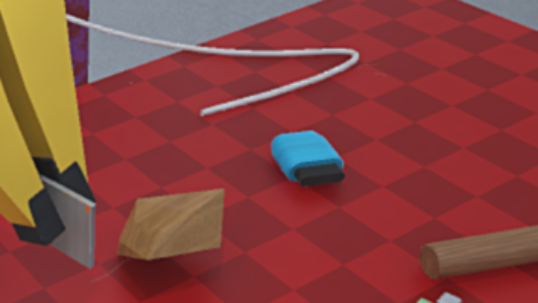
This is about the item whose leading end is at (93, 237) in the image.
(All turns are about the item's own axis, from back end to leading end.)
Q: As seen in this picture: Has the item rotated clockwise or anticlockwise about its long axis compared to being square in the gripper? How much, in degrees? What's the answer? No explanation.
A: Clockwise, 12°
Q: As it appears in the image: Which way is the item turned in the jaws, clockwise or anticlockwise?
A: Clockwise
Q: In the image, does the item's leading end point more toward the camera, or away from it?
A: Toward
